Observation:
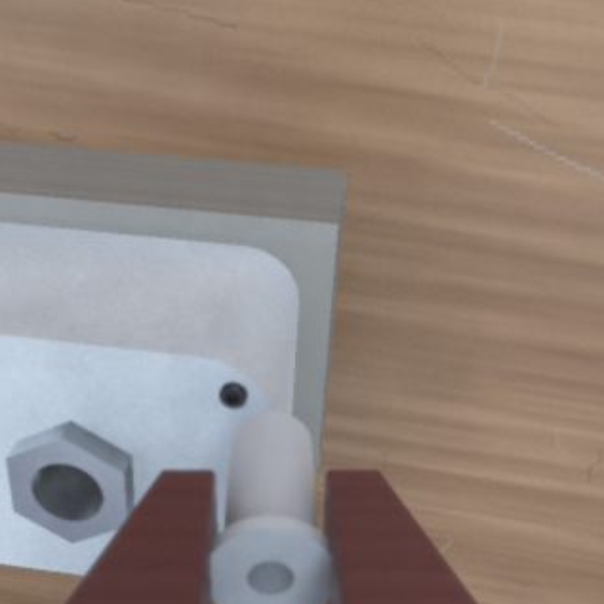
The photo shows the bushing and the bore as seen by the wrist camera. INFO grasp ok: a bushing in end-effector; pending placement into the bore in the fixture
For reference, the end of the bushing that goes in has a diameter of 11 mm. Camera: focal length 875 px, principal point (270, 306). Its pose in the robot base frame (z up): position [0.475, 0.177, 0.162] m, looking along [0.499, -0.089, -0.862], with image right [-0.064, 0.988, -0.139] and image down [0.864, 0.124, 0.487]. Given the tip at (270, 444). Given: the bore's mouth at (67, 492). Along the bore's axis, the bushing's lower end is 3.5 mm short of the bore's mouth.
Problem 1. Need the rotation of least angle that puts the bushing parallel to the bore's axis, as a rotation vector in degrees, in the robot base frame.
[8, 0, 0]
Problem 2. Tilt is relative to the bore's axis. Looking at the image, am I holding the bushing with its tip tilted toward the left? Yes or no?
Yes
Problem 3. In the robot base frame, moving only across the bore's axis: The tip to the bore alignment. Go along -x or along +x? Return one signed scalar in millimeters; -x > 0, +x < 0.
-17.5
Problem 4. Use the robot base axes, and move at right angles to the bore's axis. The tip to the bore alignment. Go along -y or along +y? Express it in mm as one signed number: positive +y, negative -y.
-30.5
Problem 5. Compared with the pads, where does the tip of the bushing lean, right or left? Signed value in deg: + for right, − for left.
0.0
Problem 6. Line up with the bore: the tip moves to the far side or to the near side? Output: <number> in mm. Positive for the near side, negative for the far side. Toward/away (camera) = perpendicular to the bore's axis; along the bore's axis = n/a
-25.1
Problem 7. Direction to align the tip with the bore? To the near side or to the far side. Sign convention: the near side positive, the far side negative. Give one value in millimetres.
-25.1
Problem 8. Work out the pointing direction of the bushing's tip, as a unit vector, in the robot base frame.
[0.01, -0.14, -0.99]
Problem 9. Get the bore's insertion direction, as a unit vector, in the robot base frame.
[0.00, 0.00, -1.00]
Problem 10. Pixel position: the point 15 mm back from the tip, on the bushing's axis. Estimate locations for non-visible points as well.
(270, 523)
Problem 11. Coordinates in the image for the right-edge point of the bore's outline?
(102, 505)
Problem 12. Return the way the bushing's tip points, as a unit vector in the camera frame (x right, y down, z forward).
[0.00, -0.49, 0.87]
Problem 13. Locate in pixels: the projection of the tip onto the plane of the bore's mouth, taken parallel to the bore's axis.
(274, 428)
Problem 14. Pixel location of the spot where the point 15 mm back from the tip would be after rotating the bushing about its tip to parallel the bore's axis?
(253, 522)
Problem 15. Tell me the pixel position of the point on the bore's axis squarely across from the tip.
(59, 509)
